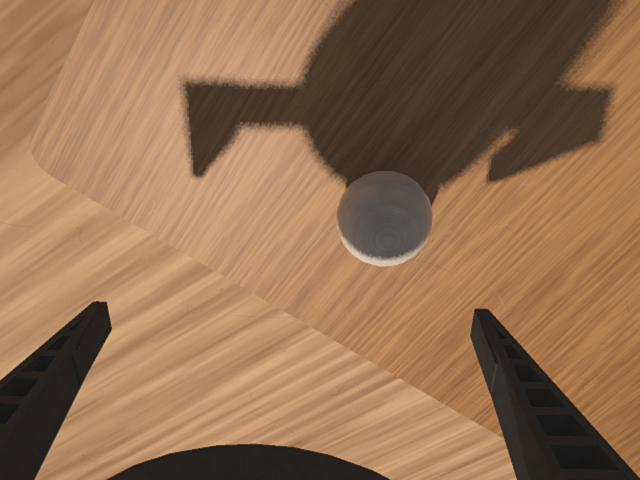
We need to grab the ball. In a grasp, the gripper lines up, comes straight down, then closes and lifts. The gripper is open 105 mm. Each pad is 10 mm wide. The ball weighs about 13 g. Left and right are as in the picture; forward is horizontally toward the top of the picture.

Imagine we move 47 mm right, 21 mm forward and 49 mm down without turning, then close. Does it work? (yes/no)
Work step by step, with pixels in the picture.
Open fingertips: (283, 185) and (586, 190)
Their height above the table: 20 mm
Way in: clear.
The fingers overlap it by 12 mm from their tips.
They only catch its edge, so the first finger pushes it aside.
Answer: no

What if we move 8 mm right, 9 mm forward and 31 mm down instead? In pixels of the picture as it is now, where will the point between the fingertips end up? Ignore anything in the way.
(320, 240)

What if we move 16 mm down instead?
(293, 288)

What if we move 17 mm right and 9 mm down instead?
(346, 302)
